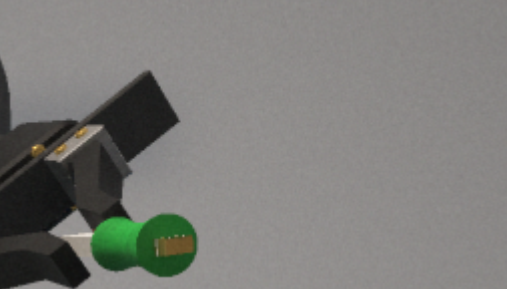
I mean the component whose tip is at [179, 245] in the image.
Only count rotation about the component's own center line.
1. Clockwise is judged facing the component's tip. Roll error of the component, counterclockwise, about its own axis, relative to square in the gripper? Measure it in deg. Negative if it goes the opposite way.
-30.6
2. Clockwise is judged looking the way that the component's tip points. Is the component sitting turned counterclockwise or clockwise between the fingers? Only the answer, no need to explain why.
Counterclockwise
